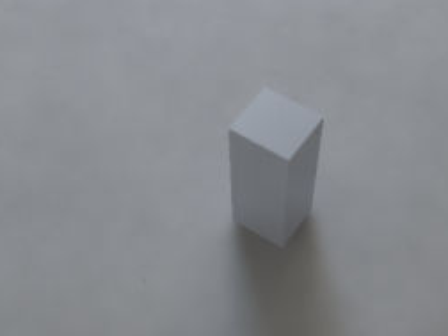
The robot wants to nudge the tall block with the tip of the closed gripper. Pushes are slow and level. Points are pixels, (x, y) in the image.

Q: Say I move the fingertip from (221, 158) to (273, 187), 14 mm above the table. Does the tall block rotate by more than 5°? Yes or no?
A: Yes
